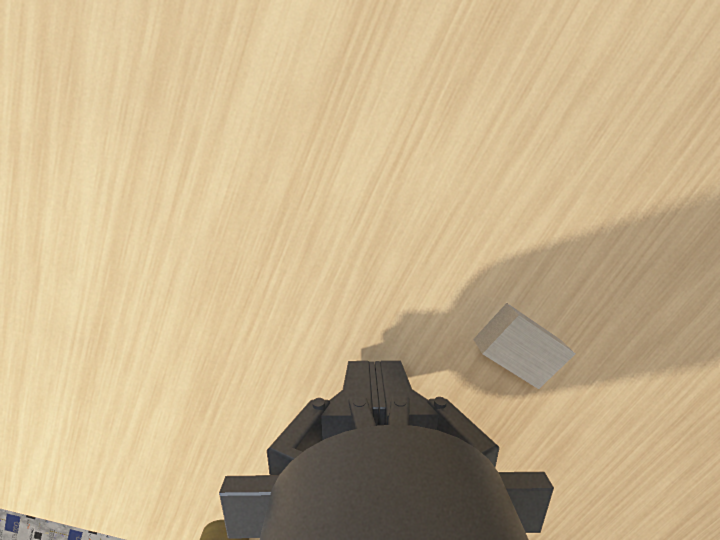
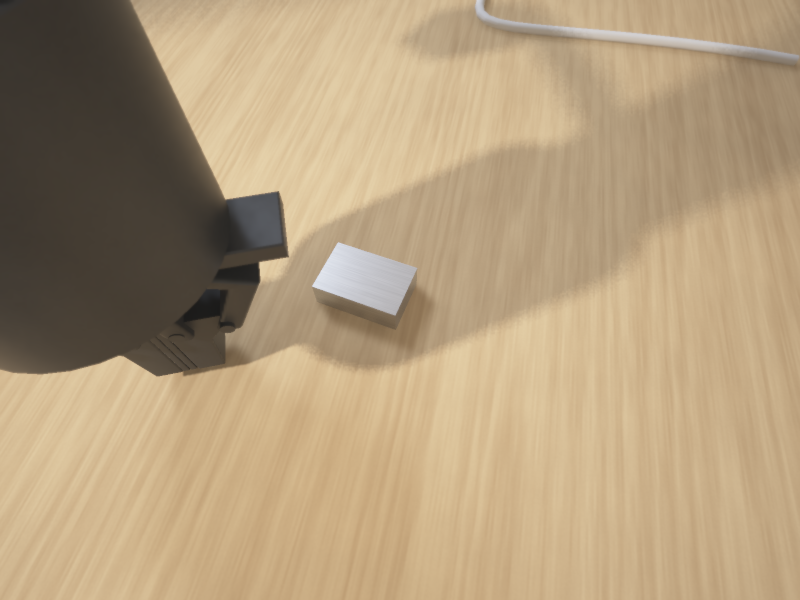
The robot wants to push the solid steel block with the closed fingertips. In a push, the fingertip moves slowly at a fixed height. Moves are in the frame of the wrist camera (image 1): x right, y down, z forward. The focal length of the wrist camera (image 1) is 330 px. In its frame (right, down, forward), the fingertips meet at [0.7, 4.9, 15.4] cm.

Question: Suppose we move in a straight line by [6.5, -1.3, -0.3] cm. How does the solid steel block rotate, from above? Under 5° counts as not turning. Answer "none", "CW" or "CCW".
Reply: CW

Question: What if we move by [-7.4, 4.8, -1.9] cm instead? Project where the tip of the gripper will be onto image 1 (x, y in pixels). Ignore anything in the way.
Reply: [196, 506]
